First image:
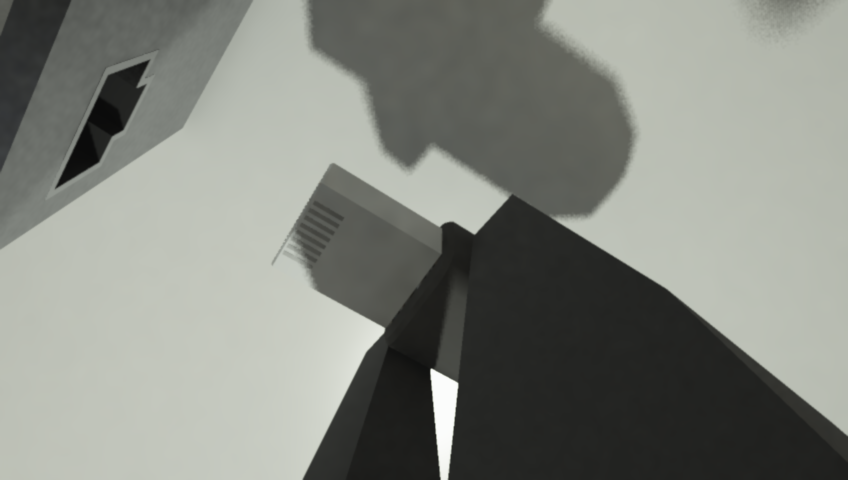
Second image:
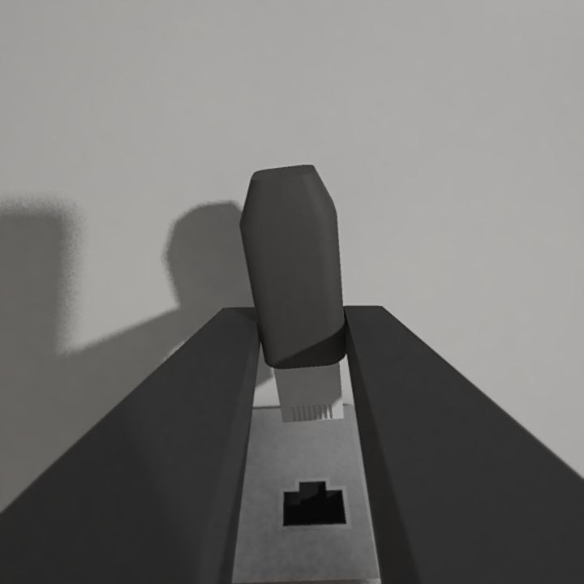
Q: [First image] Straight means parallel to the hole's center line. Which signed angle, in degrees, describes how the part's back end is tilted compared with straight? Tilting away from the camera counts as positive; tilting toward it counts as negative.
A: -2°

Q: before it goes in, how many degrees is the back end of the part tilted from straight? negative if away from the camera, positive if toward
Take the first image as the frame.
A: +2°

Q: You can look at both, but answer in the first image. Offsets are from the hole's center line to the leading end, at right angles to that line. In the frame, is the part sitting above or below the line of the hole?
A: Above

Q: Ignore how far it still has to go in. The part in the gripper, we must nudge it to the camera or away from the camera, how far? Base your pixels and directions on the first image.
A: To the camera, 7 mm.

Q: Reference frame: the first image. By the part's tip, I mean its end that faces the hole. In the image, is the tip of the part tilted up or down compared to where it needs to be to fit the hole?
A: down

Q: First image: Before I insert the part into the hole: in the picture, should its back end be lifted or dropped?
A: Dropped

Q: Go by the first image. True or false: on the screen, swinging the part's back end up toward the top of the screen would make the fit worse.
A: True
